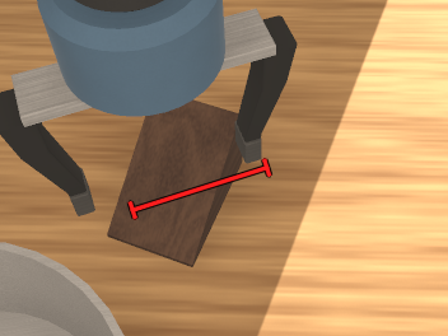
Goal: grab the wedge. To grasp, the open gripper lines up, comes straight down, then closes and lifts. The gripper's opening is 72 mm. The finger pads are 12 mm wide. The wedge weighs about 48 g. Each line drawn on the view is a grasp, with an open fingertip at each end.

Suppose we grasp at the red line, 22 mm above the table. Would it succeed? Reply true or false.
false
